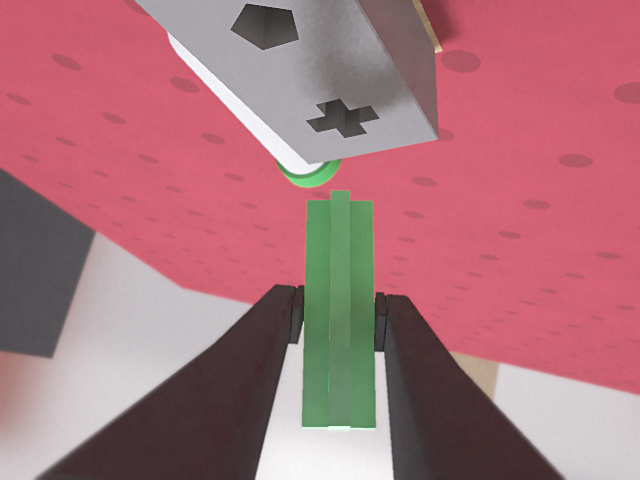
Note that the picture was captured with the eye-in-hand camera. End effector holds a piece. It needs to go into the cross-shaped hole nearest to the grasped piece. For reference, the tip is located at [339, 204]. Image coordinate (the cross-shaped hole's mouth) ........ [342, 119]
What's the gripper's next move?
Roll the piece 26° anticlockwise, as seen from its back end. Then slide it straight in.
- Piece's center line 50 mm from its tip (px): [338, 380]
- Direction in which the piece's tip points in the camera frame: [0.01, -0.94, 0.34]
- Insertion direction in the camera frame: [0.03, -0.94, 0.35]
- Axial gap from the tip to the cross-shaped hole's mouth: 28 mm
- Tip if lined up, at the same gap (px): [340, 205]
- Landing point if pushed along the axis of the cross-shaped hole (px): [341, 118]
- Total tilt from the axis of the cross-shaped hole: 1°
